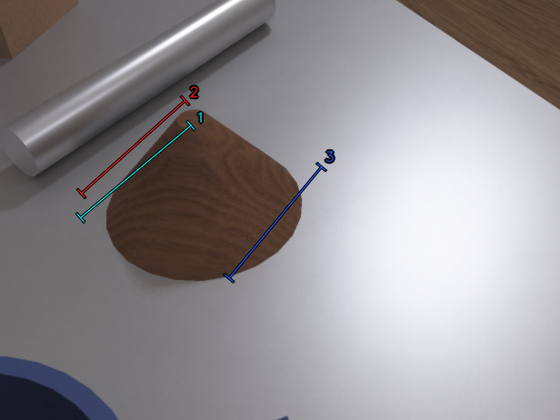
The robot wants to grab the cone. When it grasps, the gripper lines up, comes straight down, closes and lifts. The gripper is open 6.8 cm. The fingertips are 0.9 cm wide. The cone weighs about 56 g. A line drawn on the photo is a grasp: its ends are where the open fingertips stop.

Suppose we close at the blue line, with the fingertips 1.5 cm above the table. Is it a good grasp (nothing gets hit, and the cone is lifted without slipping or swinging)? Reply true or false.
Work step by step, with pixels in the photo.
Open fingertips: (229, 278) and (321, 167)
Way in: clear.
Between the pads: nothing. They close 0.5 cm to the side of it.
Answer: false
